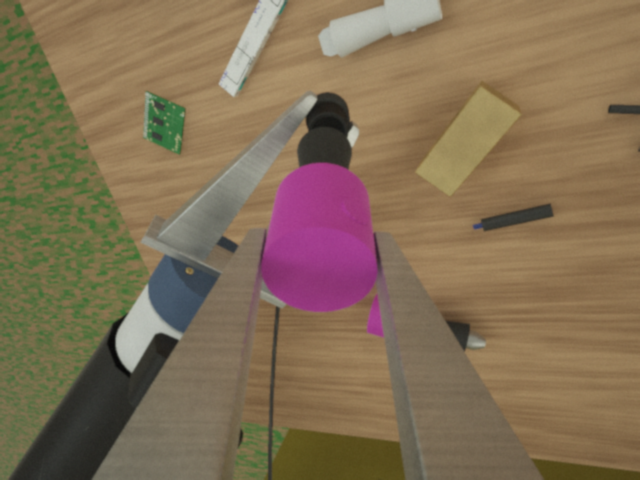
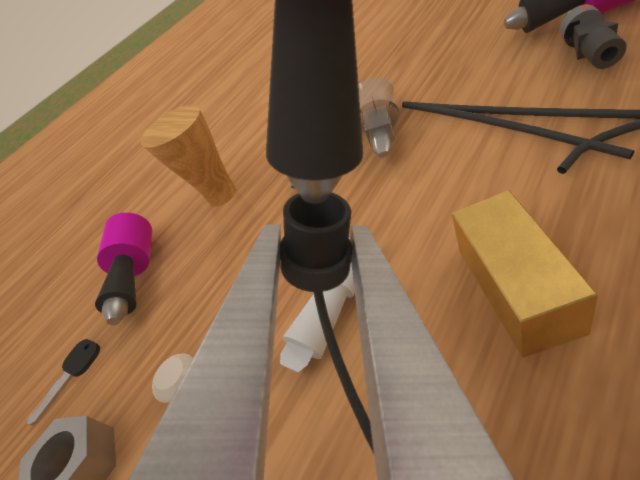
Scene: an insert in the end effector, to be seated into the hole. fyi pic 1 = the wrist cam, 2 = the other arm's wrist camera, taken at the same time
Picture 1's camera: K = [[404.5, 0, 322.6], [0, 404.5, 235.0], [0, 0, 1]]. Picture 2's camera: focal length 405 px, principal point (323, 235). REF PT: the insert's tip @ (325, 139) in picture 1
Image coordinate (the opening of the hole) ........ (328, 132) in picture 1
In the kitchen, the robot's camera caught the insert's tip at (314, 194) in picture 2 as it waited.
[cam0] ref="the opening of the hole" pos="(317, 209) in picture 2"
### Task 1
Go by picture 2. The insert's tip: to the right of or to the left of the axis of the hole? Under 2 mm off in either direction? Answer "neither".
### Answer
neither
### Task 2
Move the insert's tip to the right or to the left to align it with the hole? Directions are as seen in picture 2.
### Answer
Right
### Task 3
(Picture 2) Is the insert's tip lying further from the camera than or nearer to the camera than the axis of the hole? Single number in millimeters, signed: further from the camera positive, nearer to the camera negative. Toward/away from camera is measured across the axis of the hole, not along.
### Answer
-1.5
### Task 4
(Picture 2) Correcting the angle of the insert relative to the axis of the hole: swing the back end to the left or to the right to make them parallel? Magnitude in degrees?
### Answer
Right, 1.5 degrees
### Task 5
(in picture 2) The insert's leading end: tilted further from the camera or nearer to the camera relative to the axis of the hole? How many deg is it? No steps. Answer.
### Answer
Further, 1.2 degrees
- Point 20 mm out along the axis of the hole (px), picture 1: (329, 151)
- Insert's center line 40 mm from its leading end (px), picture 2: (313, 42)
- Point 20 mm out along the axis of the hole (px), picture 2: (319, 148)
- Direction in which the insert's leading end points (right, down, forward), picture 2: [-0.01, 0.72, 0.69]
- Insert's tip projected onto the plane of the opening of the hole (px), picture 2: (314, 212)
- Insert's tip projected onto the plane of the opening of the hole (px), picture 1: (325, 133)
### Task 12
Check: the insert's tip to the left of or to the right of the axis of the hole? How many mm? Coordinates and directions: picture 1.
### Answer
Left, 1.6 mm
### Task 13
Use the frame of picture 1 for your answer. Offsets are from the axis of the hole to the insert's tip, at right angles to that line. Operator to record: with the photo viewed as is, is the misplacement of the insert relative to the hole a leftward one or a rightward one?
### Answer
Leftward
